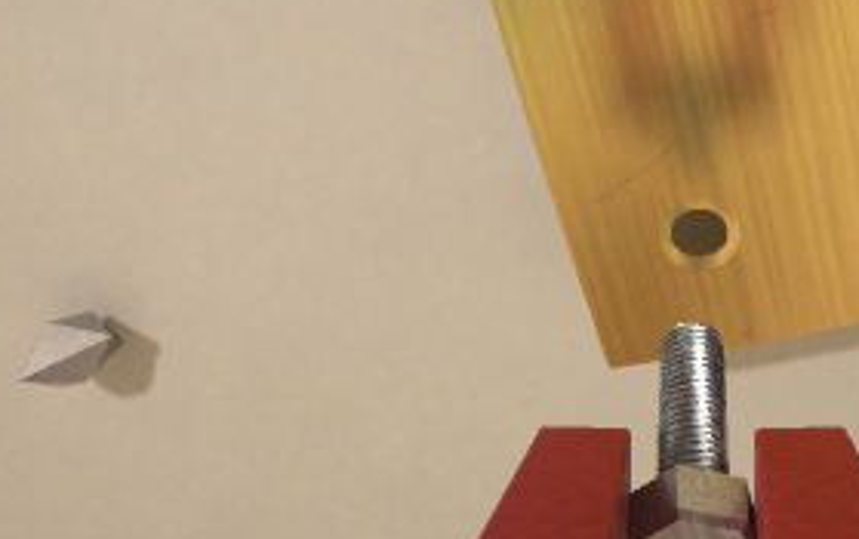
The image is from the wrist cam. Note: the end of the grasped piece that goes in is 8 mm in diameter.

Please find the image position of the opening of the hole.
(699, 236)

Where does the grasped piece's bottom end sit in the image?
(692, 345)

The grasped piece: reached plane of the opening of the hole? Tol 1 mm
no

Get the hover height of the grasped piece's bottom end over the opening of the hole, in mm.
26.8

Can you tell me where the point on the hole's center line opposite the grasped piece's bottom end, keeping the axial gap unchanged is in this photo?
(700, 348)

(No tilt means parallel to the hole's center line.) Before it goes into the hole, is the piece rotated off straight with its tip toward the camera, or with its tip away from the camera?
It's rotated with its tip toward the camera.

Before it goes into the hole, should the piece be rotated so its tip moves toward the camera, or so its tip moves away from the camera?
It should be rotated so its tip moves away from the camera.

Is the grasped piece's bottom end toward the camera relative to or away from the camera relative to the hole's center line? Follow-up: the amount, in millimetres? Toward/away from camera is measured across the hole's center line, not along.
0.5 mm toward
